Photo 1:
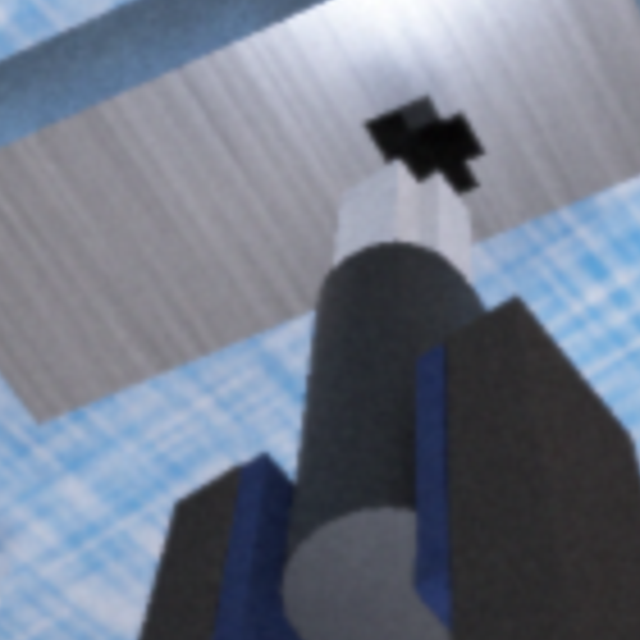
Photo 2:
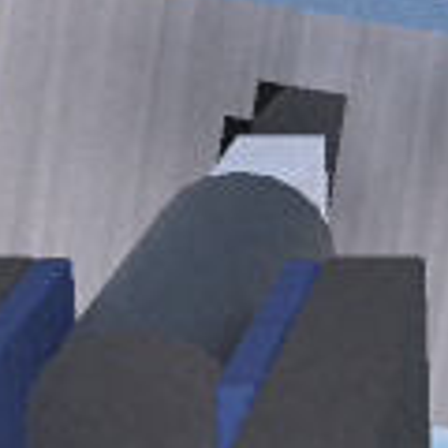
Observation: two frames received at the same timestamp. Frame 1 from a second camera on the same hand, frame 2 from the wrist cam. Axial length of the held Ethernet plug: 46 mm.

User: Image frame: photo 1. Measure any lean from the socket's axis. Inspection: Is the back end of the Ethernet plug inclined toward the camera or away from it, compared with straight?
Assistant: The back end is inclined 6° toward the camera.
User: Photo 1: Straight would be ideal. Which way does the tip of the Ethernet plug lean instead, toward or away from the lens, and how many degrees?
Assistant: Away from the lens, 6°
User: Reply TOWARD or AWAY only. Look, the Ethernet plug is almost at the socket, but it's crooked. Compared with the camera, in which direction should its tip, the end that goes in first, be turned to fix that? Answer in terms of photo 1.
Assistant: TOWARD
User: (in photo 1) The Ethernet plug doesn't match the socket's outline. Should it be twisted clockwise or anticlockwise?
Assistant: clockwise
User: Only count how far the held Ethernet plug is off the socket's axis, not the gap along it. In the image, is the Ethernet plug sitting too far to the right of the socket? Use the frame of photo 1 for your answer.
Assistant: No
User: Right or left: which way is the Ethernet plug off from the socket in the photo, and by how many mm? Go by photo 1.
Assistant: Left, 1.9 mm
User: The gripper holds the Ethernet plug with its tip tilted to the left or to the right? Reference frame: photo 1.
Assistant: The tip is tilted to the right.
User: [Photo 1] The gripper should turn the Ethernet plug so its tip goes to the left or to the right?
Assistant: So the tip goes to the left.
